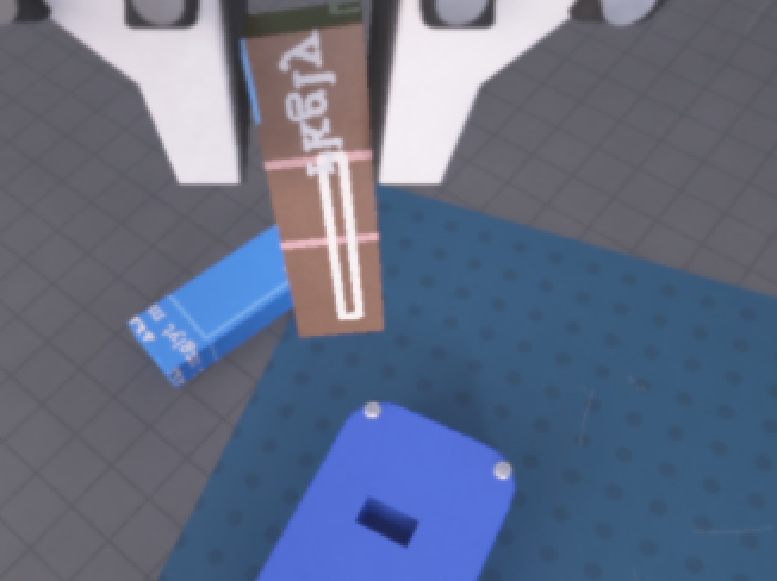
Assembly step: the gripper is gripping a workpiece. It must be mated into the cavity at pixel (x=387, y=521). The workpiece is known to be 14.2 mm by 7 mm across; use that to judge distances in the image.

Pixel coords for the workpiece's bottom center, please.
(341, 319)

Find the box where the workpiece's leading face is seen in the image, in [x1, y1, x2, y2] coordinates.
[299, 302, 384, 337]

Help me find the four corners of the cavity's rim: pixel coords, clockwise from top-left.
(368, 495), (420, 521), (406, 548), (354, 521)

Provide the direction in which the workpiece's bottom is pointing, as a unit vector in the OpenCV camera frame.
[0.14, 0.63, 0.77]

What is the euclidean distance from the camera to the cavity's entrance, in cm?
18.2 cm

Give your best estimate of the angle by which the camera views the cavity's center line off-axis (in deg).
15 degrees

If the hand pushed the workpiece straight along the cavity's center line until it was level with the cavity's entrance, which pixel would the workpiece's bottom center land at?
(346, 469)

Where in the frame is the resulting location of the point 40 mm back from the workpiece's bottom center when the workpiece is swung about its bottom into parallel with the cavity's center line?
(335, 137)

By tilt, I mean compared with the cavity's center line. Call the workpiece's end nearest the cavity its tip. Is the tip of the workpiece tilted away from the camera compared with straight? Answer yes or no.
no

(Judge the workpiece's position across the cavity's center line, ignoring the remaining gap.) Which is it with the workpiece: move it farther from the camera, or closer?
Move it closer to the camera, 13.9 mm.

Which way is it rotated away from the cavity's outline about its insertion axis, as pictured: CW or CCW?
CCW

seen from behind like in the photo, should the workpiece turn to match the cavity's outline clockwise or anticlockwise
clockwise

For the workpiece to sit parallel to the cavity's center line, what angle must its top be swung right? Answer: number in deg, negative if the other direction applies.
6

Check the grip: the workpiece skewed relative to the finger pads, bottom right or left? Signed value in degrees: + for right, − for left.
8
